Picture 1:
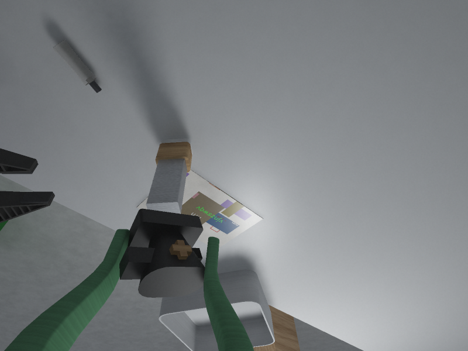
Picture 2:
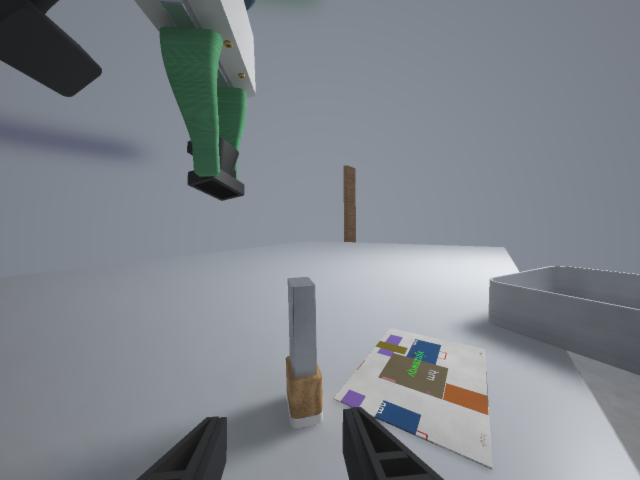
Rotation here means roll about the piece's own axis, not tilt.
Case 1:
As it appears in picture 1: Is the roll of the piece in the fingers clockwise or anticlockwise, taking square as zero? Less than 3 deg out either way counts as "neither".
clockwise

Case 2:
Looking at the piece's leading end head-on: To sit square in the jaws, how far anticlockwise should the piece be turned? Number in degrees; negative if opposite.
-23

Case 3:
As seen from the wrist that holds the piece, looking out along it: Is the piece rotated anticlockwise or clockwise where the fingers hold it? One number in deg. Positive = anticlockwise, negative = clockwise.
-23

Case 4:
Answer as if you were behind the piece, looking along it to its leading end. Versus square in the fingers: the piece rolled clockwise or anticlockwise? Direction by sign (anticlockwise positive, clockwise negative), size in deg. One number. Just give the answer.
-23
